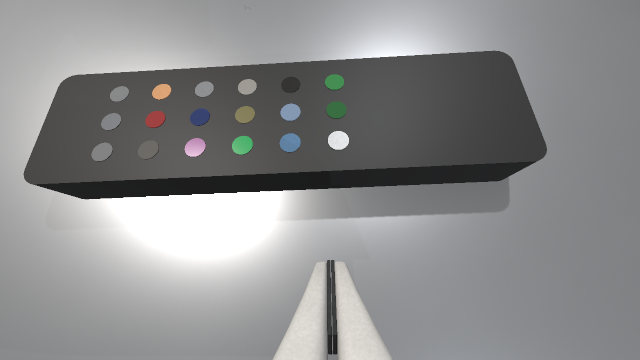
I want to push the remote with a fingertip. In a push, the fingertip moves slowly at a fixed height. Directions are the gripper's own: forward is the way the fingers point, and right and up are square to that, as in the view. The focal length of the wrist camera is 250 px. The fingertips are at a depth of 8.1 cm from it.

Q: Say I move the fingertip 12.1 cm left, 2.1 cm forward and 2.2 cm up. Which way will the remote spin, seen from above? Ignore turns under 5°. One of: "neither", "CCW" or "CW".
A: neither

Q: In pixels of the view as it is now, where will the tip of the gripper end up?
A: [13, 188]

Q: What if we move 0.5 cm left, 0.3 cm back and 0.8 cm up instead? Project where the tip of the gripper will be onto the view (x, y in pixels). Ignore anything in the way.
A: [315, 255]
